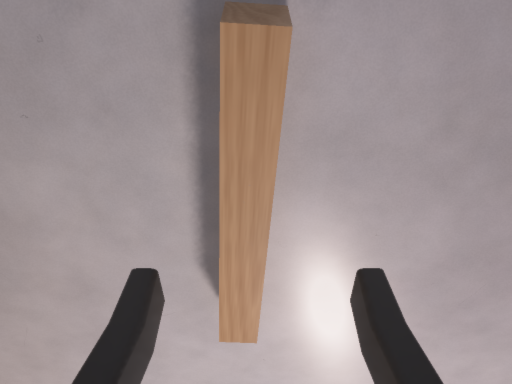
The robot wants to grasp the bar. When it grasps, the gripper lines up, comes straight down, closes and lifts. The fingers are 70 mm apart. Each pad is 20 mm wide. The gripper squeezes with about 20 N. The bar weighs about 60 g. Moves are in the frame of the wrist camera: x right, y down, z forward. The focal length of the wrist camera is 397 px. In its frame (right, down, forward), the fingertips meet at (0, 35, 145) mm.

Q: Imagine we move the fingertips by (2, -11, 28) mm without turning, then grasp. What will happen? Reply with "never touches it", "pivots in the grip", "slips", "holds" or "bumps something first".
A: never touches it

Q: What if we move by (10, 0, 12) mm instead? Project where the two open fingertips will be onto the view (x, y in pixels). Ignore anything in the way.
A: (194, 279) and (371, 279)

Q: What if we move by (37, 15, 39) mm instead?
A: (260, 297) and (411, 297)

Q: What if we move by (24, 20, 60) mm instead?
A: (235, 298) and (371, 297)

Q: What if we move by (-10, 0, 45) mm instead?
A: (162, 264) and (308, 264)

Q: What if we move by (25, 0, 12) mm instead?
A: (230, 279) and (407, 279)

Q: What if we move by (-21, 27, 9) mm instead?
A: (113, 350) and (293, 350)
